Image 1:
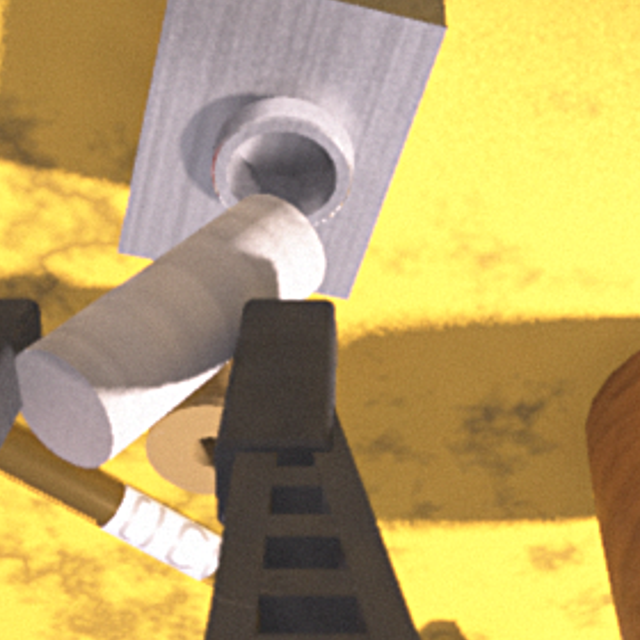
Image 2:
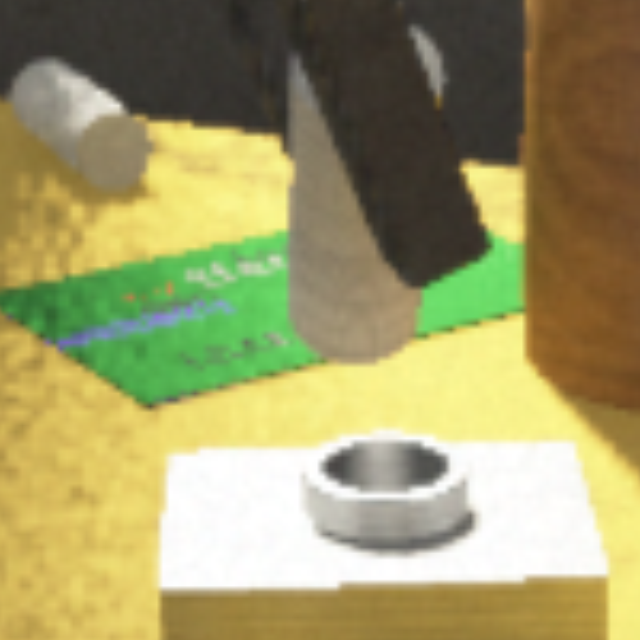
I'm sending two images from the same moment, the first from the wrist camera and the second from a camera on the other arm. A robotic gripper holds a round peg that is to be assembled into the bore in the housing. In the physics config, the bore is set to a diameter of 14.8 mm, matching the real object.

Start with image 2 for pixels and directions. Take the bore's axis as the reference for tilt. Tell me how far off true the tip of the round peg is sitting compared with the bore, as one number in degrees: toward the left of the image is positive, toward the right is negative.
3°
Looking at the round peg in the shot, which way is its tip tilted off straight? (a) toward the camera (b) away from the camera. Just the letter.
b
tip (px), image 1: [276, 246]
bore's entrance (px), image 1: [282, 177]
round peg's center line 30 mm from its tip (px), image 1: [111, 371]
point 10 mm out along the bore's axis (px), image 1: [279, 223]
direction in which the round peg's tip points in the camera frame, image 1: [0.55, -0.47, 0.69]
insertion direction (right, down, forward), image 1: [0.00, -0.67, 0.75]
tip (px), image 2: [354, 310]
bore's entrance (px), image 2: [385, 465]
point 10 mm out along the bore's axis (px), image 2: [383, 382]
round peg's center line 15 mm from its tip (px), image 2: [359, 223]
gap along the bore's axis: 19 mm
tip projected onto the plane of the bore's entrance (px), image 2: [359, 469]
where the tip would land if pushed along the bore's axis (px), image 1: [282, 158]
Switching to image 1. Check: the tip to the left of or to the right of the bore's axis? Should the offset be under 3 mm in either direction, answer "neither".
neither
